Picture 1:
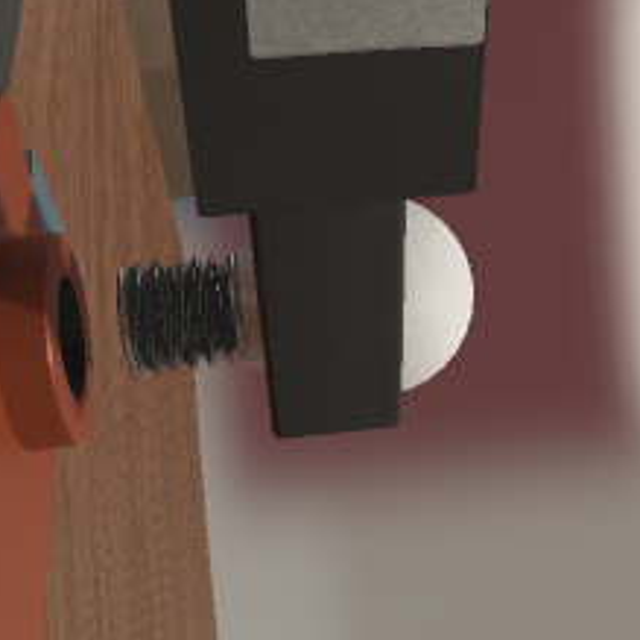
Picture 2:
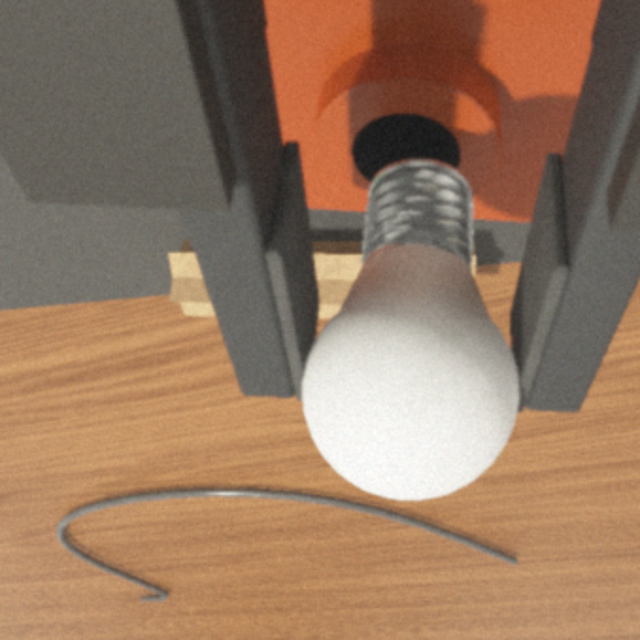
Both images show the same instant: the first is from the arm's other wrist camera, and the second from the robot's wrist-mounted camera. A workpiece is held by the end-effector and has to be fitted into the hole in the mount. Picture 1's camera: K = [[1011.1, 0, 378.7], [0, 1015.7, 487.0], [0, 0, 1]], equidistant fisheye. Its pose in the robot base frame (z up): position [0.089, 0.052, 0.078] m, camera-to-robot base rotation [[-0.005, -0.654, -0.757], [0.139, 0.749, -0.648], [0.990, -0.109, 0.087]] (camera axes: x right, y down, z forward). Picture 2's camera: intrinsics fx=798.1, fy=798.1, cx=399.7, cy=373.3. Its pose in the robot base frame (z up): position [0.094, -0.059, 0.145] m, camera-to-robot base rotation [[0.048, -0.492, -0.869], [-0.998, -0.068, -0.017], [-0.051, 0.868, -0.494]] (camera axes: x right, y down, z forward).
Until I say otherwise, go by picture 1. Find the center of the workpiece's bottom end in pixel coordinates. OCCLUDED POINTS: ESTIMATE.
[126, 321]
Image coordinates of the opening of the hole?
[72, 337]
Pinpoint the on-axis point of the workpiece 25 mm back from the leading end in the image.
[298, 301]
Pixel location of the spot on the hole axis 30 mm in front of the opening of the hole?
[280, 313]
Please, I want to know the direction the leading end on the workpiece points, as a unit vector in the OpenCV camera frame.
[-0.99, 0.11, -0.09]
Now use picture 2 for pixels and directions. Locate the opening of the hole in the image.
[406, 155]
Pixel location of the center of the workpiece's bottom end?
[420, 194]
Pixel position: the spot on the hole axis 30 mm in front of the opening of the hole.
[396, 307]
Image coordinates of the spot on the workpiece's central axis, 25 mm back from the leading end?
[413, 326]
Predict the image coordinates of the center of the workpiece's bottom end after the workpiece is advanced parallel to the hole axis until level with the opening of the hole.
[422, 158]
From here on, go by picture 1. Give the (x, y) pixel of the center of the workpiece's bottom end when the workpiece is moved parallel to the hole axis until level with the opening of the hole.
[74, 327]
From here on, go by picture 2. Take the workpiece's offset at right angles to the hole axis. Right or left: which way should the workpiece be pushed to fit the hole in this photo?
It should be pushed to the left.
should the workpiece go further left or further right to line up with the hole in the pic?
further left
